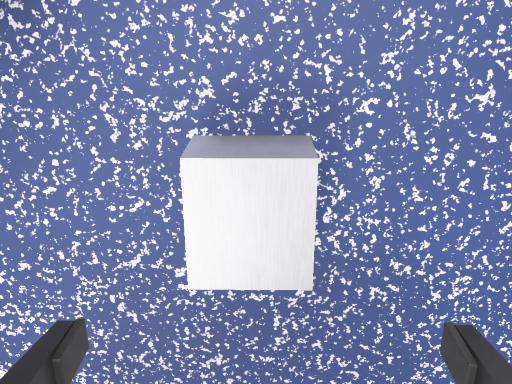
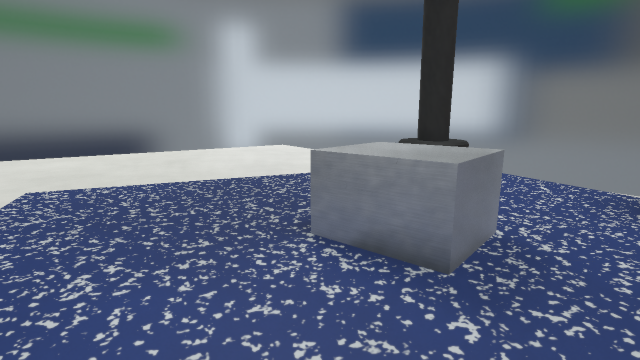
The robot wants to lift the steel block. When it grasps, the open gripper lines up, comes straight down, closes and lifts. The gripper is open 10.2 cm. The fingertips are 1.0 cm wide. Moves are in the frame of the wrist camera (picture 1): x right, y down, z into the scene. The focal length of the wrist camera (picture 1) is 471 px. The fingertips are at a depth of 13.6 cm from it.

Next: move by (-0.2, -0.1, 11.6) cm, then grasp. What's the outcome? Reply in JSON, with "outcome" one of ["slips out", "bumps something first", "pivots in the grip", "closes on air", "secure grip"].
{"outcome": "slips out"}

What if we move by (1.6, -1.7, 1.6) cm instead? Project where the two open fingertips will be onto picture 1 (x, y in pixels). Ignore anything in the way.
(156, 266) and (472, 269)

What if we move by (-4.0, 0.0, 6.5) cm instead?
(49, 287) and (287, 289)

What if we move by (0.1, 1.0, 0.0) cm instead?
(91, 367) and (445, 371)
